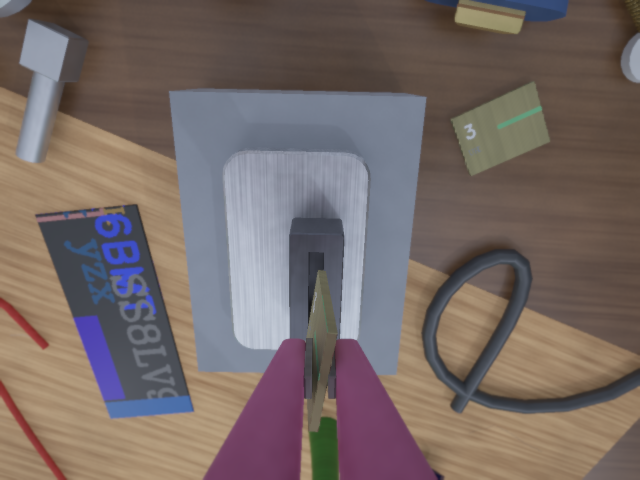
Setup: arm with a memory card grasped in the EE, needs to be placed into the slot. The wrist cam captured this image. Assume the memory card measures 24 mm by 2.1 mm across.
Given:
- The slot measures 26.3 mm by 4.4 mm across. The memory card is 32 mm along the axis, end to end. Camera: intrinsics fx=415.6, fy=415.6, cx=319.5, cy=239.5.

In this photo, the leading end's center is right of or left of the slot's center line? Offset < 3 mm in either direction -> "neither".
neither

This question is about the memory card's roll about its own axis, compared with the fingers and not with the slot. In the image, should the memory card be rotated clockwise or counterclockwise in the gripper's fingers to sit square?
counterclockwise

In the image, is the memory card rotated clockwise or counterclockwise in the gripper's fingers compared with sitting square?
clockwise

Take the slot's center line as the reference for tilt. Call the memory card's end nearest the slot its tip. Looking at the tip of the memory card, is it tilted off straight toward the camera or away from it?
Away

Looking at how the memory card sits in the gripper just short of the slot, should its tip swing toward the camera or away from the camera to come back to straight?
Its tip should swing 3° toward the camera.

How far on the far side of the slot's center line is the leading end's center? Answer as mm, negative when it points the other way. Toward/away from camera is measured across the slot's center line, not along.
0.3

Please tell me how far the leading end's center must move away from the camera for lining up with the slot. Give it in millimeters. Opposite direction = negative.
-0.3

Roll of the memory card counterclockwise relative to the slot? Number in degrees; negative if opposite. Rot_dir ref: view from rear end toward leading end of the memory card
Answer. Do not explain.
-8
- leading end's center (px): (314, 310)
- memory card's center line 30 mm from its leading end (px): (321, 378)
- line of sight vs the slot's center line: 29°
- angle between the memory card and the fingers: 4°
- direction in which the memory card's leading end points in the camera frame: [-0.06, -0.31, 0.95]
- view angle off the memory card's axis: 28°
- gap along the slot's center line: 9.2 mm
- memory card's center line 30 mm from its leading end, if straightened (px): (312, 385)
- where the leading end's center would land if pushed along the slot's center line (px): (315, 293)
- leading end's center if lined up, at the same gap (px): (315, 309)
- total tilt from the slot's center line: 5°
